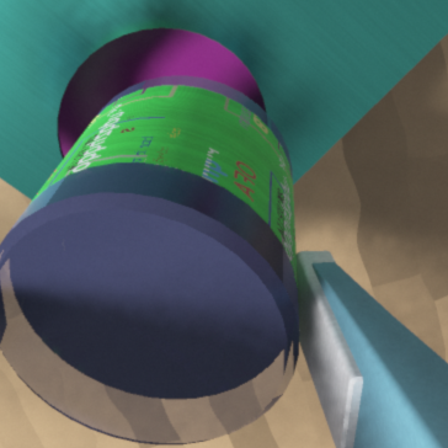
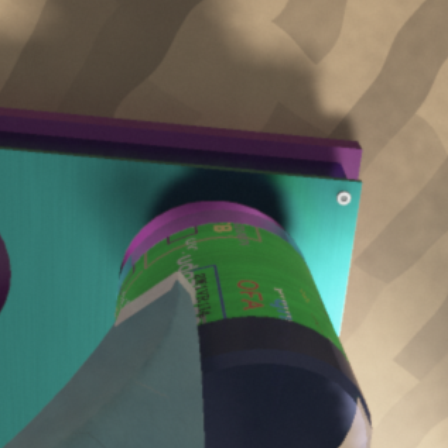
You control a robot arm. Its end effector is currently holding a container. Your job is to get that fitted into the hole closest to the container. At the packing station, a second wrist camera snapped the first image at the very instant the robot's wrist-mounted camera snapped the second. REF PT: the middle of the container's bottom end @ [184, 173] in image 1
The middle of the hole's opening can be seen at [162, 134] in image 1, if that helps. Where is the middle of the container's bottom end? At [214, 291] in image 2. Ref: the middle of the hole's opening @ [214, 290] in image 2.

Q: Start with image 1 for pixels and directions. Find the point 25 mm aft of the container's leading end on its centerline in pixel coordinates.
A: [170, 220]
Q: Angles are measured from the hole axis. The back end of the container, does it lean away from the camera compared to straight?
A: Yes
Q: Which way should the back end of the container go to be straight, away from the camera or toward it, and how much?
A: Toward the camera, 3 degrees.
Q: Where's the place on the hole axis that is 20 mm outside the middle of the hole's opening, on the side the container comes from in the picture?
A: [162, 158]
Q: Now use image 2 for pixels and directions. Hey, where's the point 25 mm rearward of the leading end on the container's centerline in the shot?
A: [224, 343]
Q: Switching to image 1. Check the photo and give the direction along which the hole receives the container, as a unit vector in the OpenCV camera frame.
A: [0.01, -0.38, 0.93]
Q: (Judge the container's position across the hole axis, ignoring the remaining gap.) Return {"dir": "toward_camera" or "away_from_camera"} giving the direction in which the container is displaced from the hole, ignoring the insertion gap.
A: {"dir": "away_from_camera"}
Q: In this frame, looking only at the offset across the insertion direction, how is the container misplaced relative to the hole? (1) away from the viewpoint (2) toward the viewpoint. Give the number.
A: 1
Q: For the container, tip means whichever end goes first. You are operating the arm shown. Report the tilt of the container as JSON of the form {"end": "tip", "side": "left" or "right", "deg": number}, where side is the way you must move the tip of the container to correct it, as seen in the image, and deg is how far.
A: {"end": "tip", "side": "left", "deg": 11}
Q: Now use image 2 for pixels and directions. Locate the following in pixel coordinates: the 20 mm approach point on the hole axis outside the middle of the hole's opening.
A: [210, 321]
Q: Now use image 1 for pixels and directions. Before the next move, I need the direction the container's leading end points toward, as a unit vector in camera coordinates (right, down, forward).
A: [0.20, -0.44, 0.88]
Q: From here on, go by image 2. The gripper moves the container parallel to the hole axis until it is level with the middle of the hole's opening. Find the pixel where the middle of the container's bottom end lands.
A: [218, 267]
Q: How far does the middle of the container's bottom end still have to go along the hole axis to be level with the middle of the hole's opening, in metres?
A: 0.0166 m
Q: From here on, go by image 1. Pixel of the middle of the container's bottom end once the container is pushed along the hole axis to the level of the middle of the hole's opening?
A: [182, 152]
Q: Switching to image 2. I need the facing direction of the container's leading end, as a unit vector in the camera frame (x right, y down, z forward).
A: [-0.18, -0.41, 0.89]
